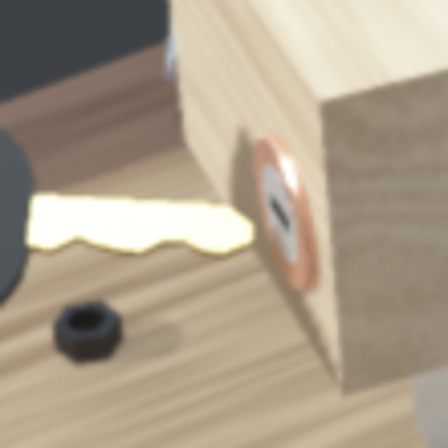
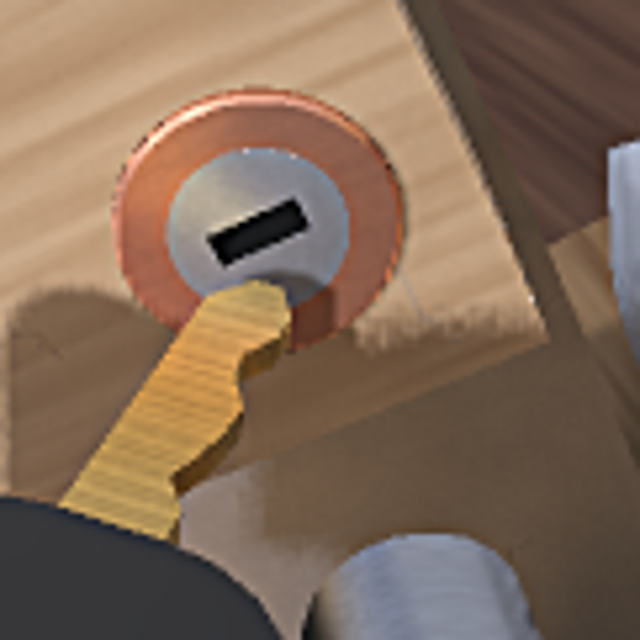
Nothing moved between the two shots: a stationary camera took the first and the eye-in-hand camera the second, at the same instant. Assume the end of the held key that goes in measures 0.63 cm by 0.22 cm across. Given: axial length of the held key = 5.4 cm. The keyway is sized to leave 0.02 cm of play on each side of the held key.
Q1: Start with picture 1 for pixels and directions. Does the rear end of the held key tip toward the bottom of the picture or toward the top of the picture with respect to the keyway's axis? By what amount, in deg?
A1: 18° up
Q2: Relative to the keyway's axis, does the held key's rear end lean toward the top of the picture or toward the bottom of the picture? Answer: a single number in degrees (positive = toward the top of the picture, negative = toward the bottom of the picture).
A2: 18
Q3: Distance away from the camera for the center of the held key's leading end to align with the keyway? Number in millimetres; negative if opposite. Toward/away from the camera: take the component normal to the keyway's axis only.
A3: -2.5
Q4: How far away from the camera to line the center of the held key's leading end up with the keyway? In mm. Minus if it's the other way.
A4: -2.5
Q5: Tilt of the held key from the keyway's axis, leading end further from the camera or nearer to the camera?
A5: Nearer
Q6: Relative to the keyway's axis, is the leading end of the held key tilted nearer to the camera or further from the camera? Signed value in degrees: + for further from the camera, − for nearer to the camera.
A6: -14
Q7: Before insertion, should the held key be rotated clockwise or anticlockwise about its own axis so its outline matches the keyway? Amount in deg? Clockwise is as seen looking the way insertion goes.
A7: 31° anticlockwise
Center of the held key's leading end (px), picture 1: (250, 236)
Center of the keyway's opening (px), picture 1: (280, 213)
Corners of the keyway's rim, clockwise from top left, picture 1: (270, 190), (288, 219), (290, 236), (272, 208)
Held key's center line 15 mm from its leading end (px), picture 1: (126, 230)
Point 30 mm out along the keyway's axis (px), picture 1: (38, 277)
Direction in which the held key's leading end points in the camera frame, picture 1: [1.00, 0.06, 0.02]
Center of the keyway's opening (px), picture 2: (258, 232)
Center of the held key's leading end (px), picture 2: (267, 298)
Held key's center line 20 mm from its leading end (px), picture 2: (151, 475)
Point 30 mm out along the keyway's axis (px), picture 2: (289, 495)
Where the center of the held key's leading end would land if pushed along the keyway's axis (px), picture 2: (264, 272)
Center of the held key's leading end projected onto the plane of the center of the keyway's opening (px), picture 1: (279, 229)
